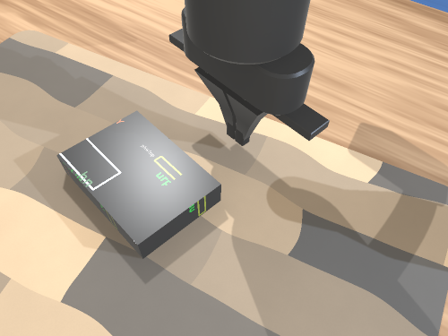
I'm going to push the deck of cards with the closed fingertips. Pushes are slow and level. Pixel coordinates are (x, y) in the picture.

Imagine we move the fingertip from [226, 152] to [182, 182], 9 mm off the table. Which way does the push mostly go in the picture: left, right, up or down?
left

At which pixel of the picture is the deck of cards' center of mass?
[139, 178]

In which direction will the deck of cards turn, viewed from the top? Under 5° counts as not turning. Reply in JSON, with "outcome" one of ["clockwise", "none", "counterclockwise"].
{"outcome": "clockwise"}
